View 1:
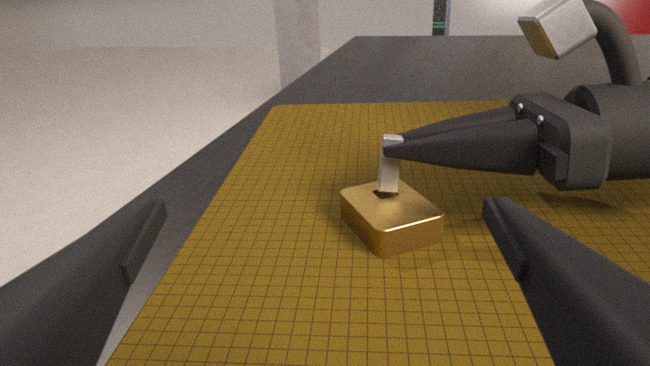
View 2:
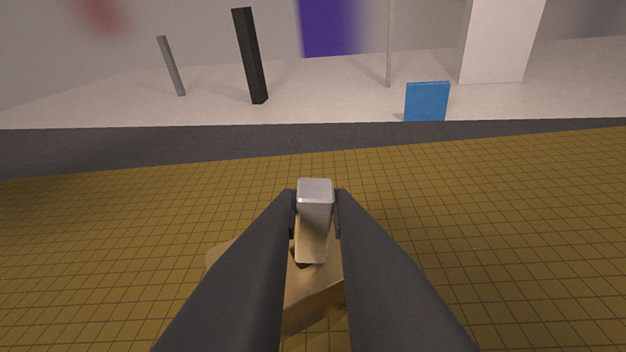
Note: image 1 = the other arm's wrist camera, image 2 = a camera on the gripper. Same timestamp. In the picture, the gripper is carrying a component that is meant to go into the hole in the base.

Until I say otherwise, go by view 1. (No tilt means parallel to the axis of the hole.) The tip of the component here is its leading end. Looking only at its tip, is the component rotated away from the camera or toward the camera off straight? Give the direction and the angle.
Toward the camera, 9.7°
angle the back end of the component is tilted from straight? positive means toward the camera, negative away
-9.7°
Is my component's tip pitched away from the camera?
No.
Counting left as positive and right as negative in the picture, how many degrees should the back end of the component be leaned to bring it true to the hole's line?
5.6°
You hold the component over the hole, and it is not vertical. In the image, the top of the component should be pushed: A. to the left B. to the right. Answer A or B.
A
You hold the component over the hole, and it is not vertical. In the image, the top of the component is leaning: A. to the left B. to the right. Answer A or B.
B
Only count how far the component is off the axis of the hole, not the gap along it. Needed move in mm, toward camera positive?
1 mm
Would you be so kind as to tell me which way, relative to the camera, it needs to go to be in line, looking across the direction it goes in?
Toward the camera
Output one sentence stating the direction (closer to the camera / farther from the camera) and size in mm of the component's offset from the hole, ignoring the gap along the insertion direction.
The component is 1 mm farther from the camera.
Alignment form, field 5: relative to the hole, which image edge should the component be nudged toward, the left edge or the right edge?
Left edge
